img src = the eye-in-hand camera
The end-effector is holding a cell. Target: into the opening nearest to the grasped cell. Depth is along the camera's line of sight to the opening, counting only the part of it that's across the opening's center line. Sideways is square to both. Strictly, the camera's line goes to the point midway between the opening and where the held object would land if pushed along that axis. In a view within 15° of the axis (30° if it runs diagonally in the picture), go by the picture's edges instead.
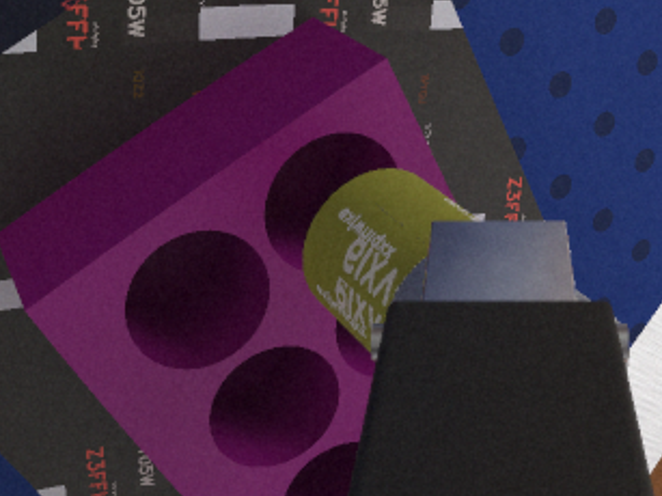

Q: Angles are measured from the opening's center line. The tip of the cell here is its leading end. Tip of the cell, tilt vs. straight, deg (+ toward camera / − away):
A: 5°
